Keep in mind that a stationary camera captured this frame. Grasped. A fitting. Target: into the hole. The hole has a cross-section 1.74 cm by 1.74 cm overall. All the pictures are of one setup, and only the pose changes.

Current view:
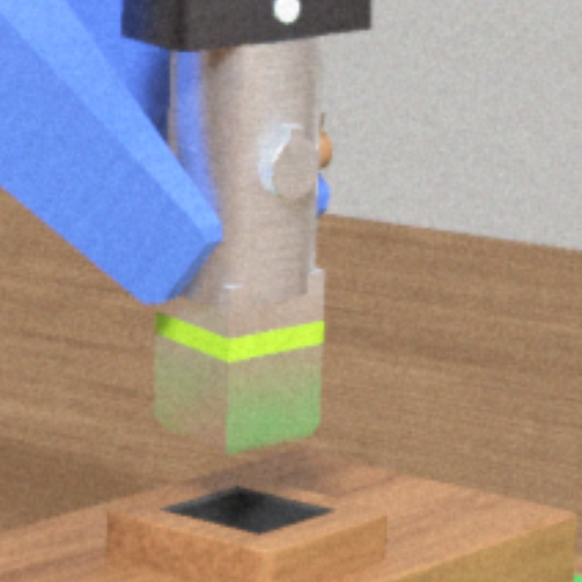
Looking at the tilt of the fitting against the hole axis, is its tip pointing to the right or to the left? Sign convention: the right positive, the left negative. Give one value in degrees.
1
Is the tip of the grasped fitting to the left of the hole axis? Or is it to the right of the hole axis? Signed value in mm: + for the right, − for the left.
-2.2
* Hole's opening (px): (248, 509)

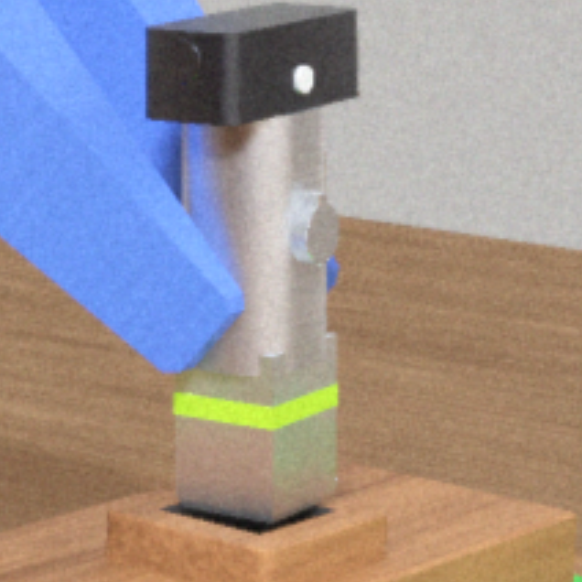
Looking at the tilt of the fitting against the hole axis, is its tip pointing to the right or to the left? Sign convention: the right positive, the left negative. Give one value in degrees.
3
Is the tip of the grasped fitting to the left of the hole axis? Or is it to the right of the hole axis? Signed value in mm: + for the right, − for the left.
1.3
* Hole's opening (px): (248, 509)

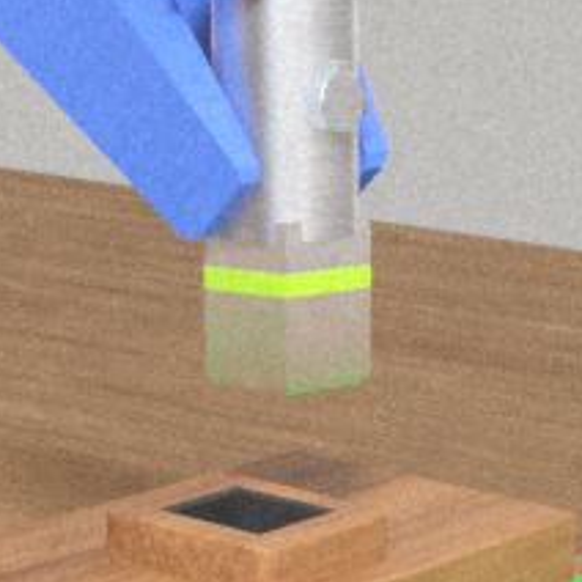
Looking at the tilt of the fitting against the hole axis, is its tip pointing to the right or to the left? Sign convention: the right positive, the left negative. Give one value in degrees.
3
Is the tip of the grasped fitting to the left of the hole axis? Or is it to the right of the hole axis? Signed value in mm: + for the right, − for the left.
5.1
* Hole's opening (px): (248, 509)

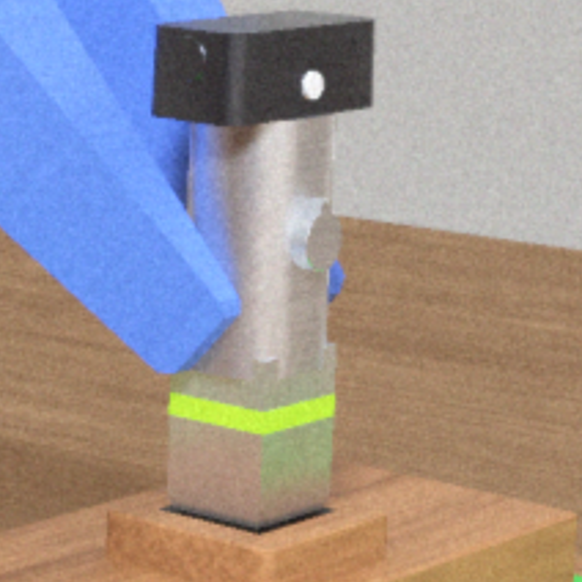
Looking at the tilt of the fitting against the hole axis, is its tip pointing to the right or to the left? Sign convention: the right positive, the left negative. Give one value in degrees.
0
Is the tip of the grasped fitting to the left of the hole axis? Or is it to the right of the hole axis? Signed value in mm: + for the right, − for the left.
0.0
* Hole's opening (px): (248, 509)
